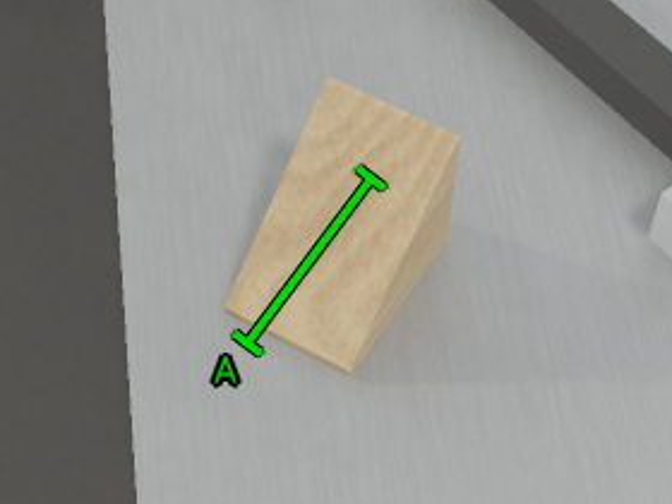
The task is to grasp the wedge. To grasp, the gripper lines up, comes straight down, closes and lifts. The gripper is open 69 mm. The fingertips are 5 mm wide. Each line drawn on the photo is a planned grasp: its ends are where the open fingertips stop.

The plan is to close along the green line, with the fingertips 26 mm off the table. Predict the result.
A finger hits the wedge on the way in.
